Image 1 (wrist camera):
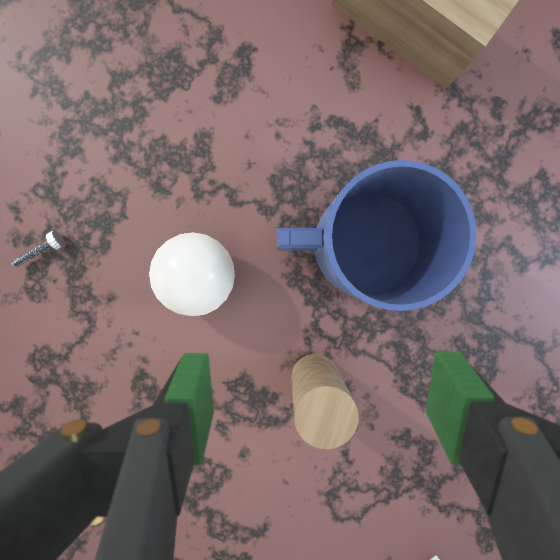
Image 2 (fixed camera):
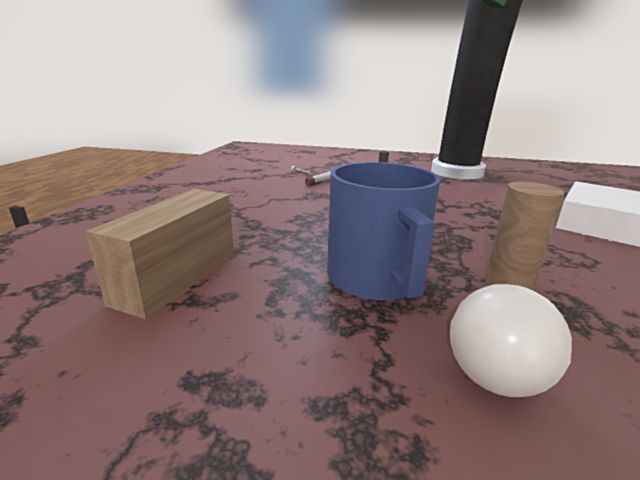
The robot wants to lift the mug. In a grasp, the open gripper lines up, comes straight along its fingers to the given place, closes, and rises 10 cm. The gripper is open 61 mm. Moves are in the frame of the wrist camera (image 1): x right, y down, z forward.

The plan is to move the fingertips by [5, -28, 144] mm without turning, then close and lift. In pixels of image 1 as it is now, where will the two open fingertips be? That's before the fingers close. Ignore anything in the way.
[257, 281] and [353, 280]

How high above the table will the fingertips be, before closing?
58 mm

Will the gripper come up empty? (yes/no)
yes
